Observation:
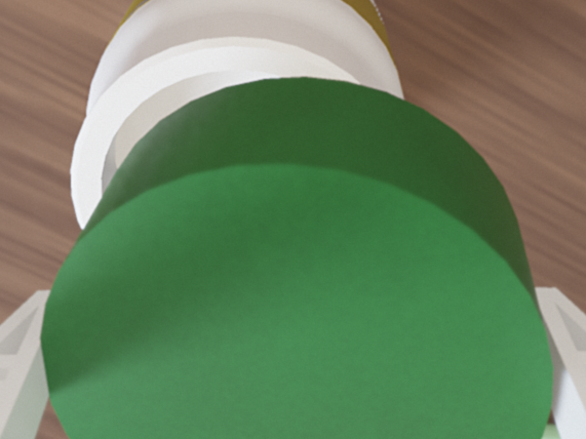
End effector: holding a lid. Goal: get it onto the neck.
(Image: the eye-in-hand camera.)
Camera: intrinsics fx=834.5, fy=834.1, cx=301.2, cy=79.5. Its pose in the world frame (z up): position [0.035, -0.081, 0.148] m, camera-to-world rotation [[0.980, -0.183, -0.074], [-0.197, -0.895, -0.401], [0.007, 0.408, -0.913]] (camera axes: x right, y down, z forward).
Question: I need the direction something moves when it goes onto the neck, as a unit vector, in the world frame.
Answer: [0.00, 0.00, -1.00]

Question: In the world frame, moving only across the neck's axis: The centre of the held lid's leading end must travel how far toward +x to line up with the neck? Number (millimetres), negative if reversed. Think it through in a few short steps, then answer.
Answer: Move to the right ≈ -9.4 mm, along [0.97, -0.25, 0.00]
Move further from the camera ≈ -2.2 mm, along [-0.25, -0.97, 0.00]
x: -9.4 × 0.97 + -2.2 × -0.25 = -8.6 mm
Answer: -8.6

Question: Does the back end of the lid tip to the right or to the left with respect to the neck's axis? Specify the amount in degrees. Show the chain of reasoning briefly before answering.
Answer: Leading end at (306, 268)
20 mm back along its center line: (290, 384)
If it were straight, that would be at (309, 384)
The difference has a component of 18.5 px to the left
At about 9.42 px/mm, that's 18.5 / 9.42 = 2.0 mm
Its back end leans asin(2.0 / 20) = 6° that way, so its leading end points to the right
Answer: 6 deg left

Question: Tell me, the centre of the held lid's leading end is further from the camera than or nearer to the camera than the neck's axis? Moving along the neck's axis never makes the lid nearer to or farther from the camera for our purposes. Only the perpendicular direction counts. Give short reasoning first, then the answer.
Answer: Leading end at (306, 268), neck at (240, 197)
Gap along the axis ≈ 12.9 mm
Pushed straight on, it lands at (305, 212)
Its miss has a component of 13.0 px further from the camera
Scale that way ≈ 6.02 px/mm
Offset = 13.0 / 6.02 = 2.2 mm
Answer: further

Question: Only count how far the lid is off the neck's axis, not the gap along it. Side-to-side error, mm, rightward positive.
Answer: 9.4 mm

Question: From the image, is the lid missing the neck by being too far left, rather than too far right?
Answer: No

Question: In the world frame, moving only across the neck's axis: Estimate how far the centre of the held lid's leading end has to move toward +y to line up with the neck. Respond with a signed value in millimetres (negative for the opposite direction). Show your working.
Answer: Move to the right ≈ -9.4 mm, along [0.97, -0.25, 0.00]
Move further from the camera ≈ -2.2 mm, along [-0.25, -0.97, 0.00]
y: -9.4 × -0.25 + -2.2 × -0.97 = 4.5 mm
Answer: 4.5

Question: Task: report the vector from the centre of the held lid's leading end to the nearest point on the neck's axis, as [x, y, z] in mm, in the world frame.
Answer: [-8.5, 4.4, 0.0]
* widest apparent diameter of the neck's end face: 325 px
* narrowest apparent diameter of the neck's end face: 277 px
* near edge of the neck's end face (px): (243, 46)
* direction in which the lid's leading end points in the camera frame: [0.09, -0.41, 0.91]
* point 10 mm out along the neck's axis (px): (235, 238)
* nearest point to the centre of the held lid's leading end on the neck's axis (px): (233, 251)
